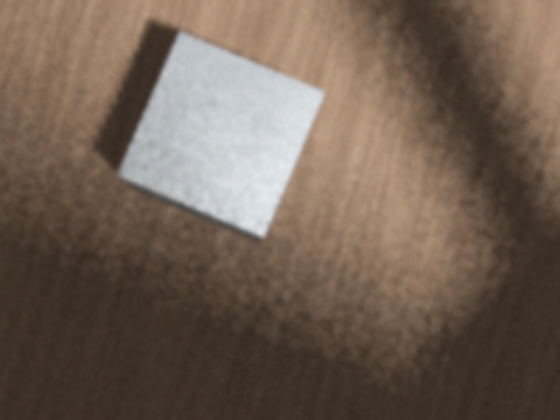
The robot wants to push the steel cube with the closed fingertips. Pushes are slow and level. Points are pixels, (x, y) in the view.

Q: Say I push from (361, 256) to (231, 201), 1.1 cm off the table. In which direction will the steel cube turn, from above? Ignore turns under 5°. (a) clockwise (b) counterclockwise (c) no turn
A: a
